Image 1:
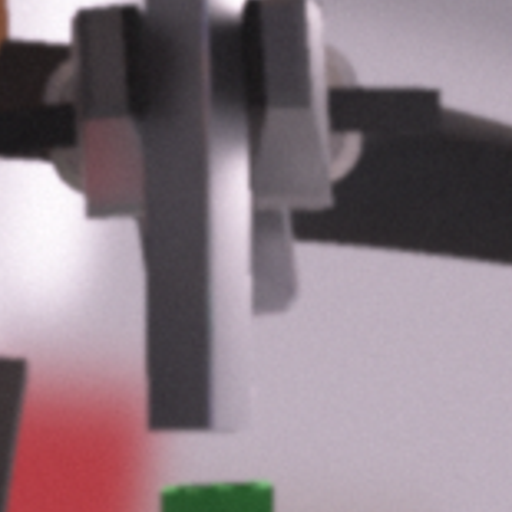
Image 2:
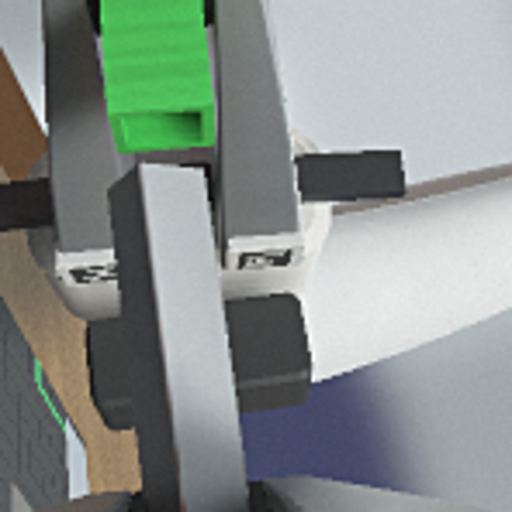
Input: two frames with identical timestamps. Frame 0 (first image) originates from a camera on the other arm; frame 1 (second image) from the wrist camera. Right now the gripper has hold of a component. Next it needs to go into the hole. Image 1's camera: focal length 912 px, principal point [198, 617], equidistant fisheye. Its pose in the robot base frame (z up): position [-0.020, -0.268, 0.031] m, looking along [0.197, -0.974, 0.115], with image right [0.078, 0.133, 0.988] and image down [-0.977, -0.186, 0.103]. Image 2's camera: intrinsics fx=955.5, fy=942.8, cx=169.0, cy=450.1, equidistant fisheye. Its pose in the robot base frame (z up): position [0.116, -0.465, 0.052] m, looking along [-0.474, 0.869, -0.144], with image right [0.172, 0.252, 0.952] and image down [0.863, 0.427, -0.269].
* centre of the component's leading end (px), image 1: [200, 430]
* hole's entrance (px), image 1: [216, 485]
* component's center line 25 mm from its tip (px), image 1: [197, 238]
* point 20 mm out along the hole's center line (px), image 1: [208, 330]
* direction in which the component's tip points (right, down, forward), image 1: [0.01, 0.98, 0.19]
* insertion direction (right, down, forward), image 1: [0.05, 0.98, 0.20]
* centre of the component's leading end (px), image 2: [154, 180]
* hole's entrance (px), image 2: [163, 130]
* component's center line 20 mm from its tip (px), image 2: [173, 322]
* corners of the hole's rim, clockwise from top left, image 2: [119, 117], [202, 110], [203, 142], [127, 149]
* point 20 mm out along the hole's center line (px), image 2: [175, 268]
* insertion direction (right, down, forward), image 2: [-0.08, -0.99, 0.09]
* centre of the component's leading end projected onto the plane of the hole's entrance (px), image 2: [150, 132]
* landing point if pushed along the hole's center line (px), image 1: [203, 486]
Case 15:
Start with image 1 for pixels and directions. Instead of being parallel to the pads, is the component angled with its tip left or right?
left
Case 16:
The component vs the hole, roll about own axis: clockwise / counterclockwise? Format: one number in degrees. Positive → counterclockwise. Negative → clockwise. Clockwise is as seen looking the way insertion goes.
-32
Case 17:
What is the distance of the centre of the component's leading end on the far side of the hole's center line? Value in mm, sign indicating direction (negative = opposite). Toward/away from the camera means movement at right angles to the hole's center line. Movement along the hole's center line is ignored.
-0.5
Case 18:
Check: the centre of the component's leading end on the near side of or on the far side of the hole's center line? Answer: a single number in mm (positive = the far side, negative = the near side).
-0.5
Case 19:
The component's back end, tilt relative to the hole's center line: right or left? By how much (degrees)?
2° right
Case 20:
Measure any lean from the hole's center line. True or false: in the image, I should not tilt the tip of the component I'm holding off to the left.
True
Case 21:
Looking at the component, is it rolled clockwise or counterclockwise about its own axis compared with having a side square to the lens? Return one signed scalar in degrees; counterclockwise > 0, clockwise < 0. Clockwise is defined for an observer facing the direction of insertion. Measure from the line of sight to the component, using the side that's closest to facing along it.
-33
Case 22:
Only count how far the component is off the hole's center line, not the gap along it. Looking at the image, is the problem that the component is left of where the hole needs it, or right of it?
It's left of it.
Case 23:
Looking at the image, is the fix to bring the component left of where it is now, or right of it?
The fix is to bring it right.
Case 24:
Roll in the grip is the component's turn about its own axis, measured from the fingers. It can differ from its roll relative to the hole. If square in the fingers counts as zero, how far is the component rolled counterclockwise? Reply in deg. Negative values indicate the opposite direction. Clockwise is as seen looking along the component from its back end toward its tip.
-32
